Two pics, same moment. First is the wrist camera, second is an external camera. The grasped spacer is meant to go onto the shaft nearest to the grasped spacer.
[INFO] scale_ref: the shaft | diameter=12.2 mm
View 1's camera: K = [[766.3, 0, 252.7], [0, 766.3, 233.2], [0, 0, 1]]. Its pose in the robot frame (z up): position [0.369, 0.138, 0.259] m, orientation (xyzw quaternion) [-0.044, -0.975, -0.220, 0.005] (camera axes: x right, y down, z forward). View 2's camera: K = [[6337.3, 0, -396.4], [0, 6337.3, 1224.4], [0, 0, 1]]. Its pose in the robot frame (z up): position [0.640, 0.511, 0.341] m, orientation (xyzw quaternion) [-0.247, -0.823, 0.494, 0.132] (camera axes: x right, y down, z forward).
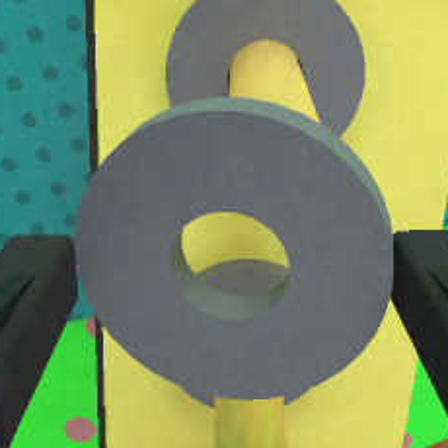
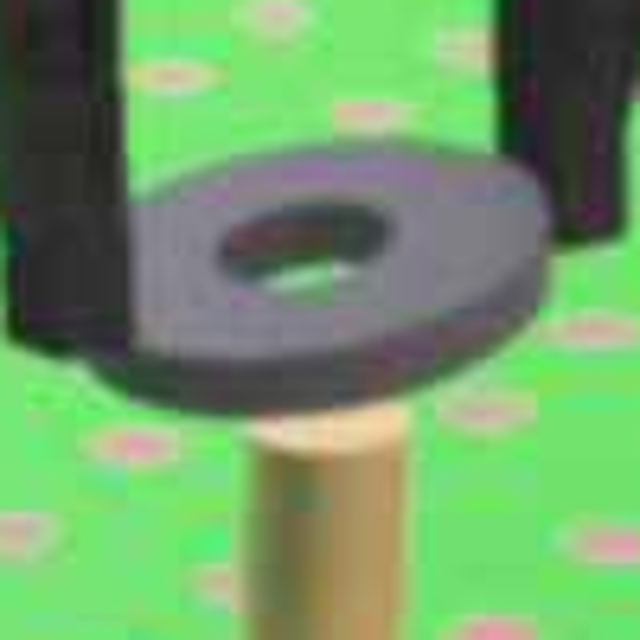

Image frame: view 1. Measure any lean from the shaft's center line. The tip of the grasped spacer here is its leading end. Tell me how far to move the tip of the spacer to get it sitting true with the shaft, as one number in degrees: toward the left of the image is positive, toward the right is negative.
10.9°
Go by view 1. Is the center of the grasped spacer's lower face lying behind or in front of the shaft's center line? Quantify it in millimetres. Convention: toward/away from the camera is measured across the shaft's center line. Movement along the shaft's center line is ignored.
Behind, 5.3 mm
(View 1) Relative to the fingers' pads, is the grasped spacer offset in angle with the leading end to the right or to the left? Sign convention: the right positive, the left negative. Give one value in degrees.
10.9
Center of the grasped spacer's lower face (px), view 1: [237, 246]
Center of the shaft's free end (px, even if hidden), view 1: [280, 160]
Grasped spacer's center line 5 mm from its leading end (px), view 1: [229, 266]
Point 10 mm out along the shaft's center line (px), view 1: [285, 192]
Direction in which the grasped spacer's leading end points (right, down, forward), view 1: [0.16, -0.42, 0.89]
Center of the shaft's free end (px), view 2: [327, 420]
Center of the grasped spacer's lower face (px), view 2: [313, 308]
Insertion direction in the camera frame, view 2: [0.03, 0.88, 0.48]
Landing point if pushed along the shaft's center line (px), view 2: [309, 460]
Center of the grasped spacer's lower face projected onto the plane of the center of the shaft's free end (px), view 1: [237, 205]
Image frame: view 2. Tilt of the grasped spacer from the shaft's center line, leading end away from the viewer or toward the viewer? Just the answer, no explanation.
Away
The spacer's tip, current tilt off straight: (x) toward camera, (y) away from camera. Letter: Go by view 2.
y
